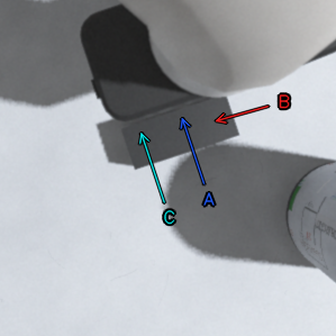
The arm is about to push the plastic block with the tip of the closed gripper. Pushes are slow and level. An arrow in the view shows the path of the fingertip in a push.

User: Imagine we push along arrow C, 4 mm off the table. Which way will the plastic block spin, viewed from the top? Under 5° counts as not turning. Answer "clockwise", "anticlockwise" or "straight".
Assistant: clockwise
